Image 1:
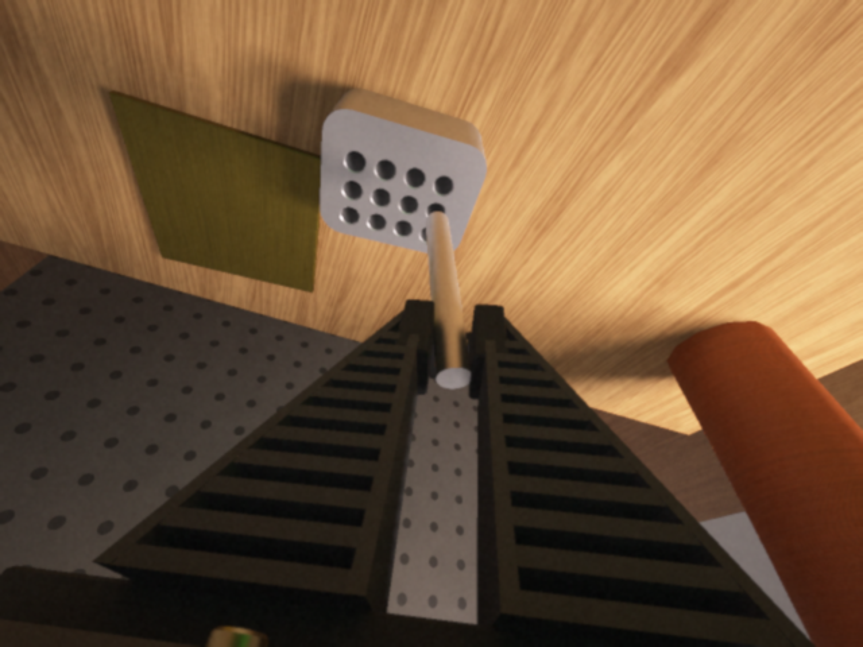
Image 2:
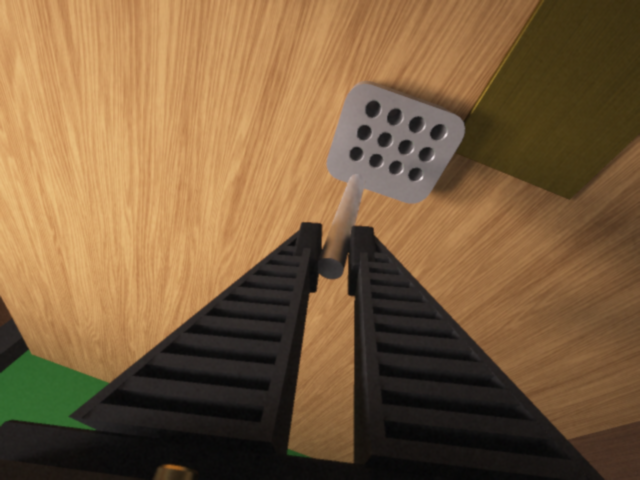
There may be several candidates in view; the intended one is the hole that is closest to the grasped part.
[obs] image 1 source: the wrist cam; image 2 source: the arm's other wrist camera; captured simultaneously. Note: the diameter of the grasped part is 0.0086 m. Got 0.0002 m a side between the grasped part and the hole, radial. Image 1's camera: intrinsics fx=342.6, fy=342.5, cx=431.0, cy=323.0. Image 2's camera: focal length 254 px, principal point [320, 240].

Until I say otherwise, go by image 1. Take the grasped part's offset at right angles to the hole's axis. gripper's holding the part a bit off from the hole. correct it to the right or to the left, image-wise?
to the right
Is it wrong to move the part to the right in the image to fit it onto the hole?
No
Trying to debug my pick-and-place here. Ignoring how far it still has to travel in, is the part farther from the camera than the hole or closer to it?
Closer
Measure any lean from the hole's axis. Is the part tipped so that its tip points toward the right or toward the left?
Its tip points toward the left.
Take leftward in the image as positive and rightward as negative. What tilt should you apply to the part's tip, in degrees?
-4°
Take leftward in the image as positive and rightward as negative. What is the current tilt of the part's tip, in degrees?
4°
